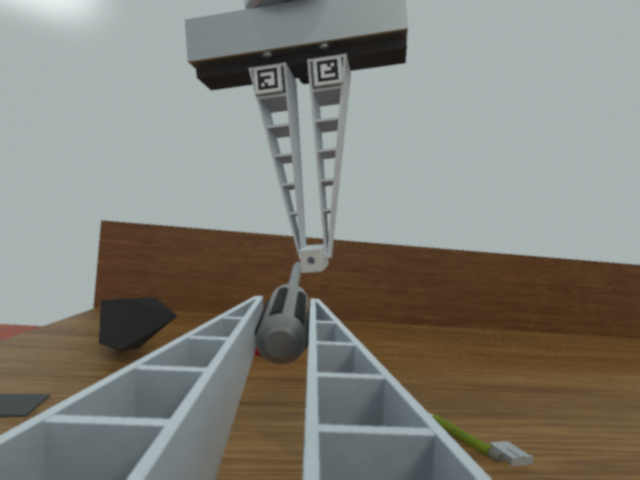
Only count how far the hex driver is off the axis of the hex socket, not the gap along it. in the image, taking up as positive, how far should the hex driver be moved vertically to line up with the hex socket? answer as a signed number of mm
-1.8 mm
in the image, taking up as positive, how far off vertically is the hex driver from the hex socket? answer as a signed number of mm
+1.8 mm
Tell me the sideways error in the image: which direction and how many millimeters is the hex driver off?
Left, 1.7 mm
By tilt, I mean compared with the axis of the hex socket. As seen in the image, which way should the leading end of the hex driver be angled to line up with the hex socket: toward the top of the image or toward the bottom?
bottom
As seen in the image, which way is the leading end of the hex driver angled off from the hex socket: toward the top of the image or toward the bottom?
top
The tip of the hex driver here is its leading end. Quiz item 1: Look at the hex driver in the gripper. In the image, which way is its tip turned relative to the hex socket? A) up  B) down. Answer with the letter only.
A
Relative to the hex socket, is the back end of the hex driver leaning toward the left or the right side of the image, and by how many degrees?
Toward the right side, 10 degrees
